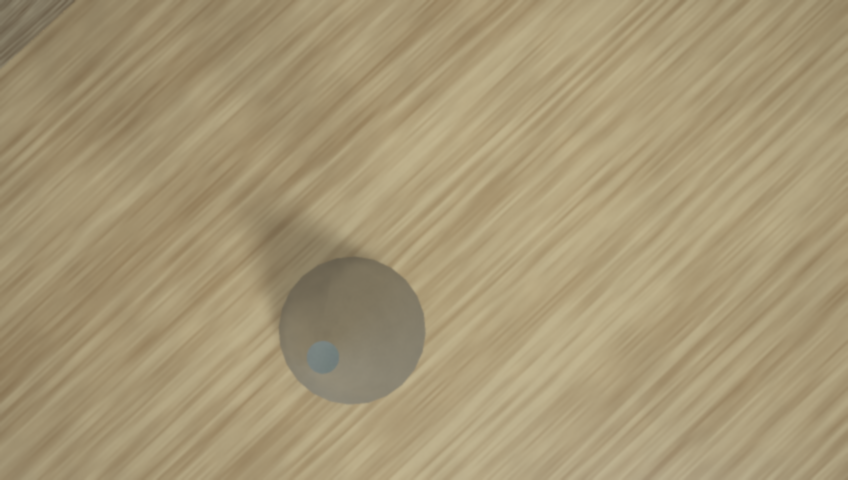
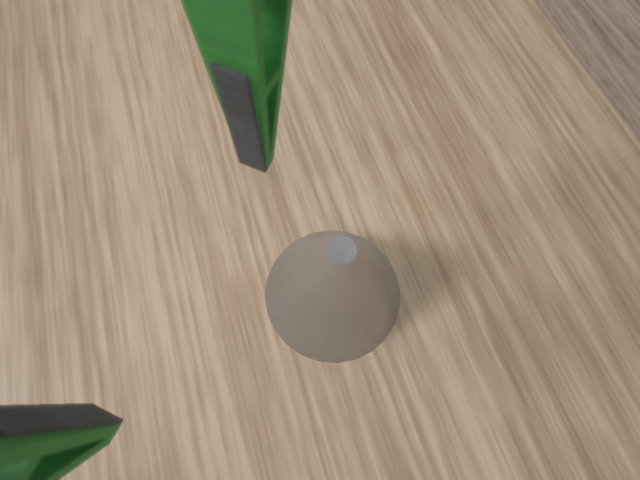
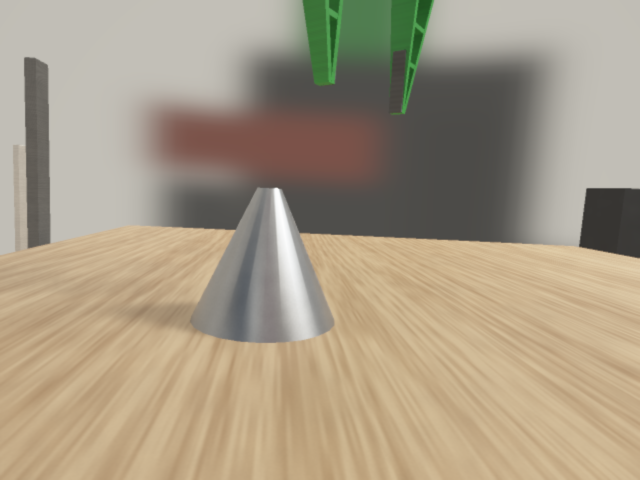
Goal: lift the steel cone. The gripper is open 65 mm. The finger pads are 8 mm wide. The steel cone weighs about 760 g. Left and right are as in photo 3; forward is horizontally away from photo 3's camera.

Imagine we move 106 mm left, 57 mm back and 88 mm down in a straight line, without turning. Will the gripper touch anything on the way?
Yes
